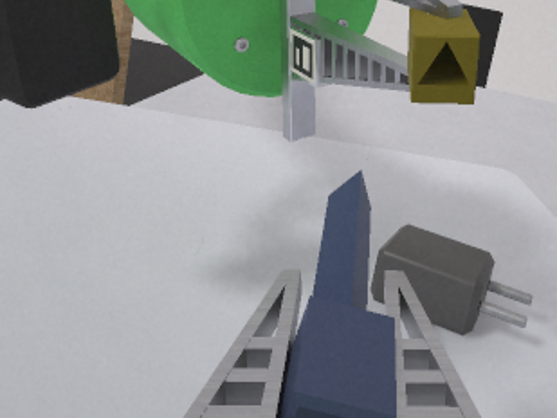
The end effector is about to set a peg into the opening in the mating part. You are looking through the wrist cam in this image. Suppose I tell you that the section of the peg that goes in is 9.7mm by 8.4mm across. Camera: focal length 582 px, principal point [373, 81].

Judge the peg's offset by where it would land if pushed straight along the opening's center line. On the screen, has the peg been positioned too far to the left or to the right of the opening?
It has been positioned too far to the left.

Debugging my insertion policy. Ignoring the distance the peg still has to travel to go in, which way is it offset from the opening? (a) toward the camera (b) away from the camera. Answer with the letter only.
b

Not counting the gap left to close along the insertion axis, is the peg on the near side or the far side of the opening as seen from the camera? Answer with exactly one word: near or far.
far

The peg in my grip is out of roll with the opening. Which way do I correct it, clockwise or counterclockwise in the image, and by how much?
Counterclockwise, by 17°.

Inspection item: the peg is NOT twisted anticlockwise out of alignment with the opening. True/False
True
